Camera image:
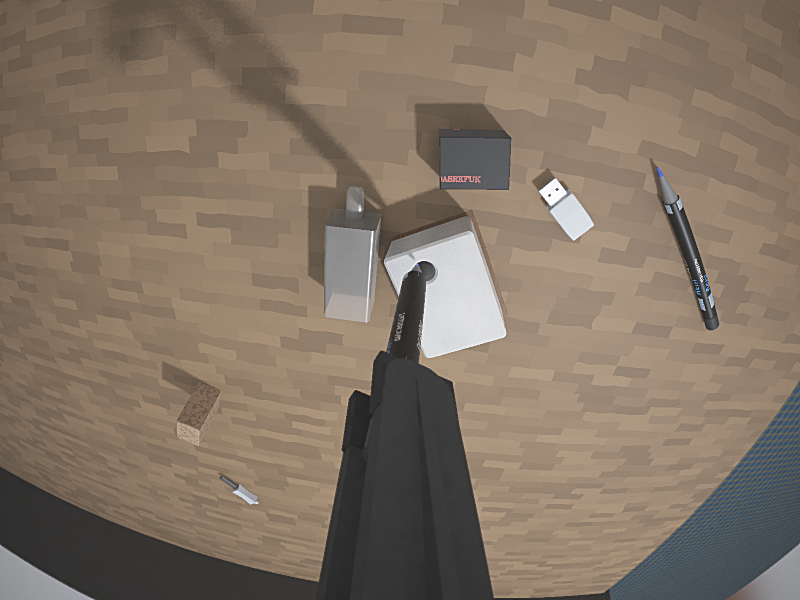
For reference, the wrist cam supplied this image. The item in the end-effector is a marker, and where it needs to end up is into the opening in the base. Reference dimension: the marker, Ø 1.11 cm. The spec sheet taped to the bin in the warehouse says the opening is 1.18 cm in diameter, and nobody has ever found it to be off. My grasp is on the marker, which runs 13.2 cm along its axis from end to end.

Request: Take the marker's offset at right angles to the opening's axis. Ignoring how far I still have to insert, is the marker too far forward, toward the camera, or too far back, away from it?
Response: It's too far forward.
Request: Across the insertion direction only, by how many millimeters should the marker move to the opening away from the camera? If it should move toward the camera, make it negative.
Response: +4.8 mm
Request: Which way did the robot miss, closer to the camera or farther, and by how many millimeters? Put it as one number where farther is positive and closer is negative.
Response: -4.8 mm
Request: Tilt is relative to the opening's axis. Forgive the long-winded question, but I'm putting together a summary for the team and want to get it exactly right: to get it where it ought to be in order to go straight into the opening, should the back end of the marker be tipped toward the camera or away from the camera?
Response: Away
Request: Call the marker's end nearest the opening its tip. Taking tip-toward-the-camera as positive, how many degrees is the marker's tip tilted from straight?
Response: -2.4 degrees
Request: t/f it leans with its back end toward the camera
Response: true
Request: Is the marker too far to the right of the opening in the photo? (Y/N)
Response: N
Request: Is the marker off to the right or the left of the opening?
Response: It's off to the left.
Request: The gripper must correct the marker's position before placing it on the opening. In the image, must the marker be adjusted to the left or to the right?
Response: To the right
